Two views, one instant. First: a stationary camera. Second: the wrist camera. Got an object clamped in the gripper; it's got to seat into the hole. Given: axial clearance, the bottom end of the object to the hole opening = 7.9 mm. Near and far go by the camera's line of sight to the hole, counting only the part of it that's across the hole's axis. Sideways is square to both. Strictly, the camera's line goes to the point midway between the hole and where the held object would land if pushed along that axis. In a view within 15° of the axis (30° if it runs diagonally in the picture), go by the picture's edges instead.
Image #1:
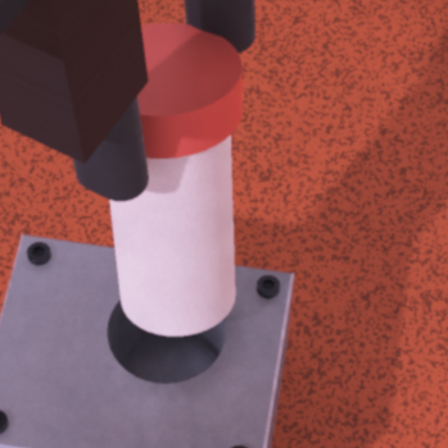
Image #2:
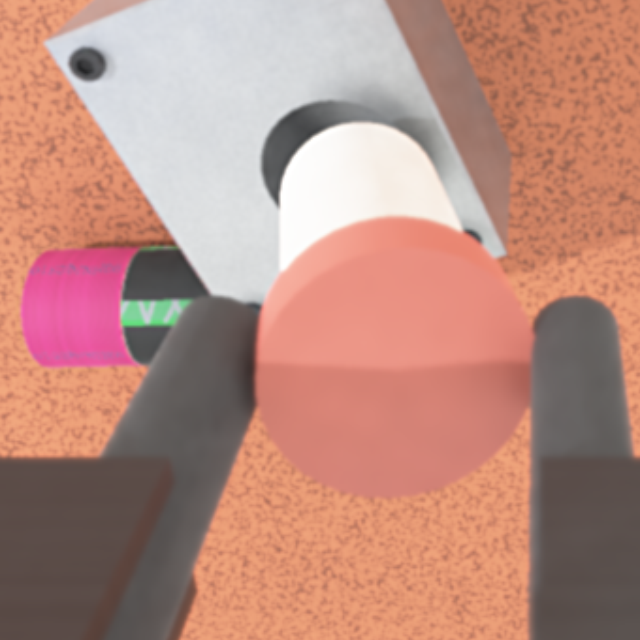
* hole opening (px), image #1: (166, 330)
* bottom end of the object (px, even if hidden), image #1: (178, 298)
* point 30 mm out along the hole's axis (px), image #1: (162, 264)
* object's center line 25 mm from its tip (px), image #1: (172, 214)
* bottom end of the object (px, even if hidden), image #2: (361, 196)
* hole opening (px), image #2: (339, 171)
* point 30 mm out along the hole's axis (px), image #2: (305, 268)
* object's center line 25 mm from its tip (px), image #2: (373, 252)
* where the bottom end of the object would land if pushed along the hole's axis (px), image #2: (367, 173)
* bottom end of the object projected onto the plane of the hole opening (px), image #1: (179, 315)
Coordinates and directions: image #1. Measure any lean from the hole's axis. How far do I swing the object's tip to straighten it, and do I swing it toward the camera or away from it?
17°, away from the camera
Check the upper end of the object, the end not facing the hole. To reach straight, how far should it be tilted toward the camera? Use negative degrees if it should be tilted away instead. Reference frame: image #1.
17°
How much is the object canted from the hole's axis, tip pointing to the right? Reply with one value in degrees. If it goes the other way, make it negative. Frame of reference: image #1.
+1
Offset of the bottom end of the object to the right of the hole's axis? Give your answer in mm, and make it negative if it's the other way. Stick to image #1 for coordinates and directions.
+3.0
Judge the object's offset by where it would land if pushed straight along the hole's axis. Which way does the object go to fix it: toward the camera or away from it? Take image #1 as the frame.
Toward the camera, 3.8 mm.
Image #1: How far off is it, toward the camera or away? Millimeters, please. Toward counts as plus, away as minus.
-3.8 mm
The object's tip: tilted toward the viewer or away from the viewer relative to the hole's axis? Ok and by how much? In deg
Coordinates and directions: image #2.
away, 14°
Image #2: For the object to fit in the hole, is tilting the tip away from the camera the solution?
No
